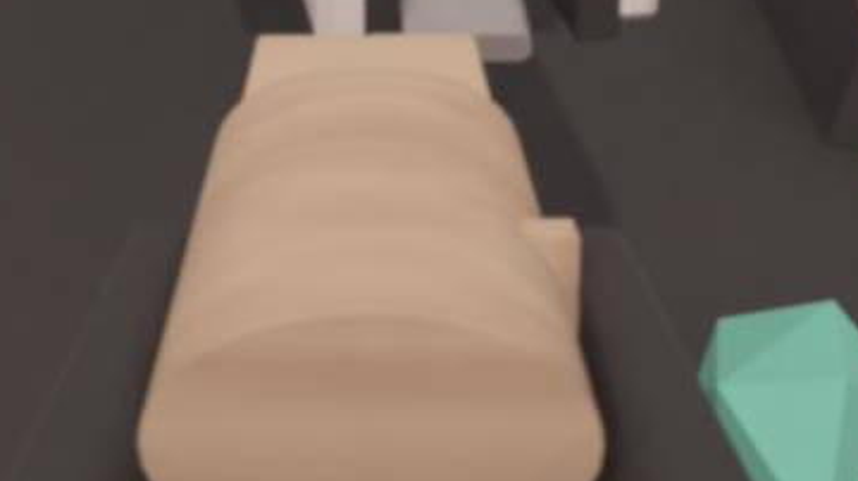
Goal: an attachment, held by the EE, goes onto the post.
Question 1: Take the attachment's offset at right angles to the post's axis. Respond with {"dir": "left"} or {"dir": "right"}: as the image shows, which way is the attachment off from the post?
{"dir": "left"}

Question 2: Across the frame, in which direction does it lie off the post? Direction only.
left

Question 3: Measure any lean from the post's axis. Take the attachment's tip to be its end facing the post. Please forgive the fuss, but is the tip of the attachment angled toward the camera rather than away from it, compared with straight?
No
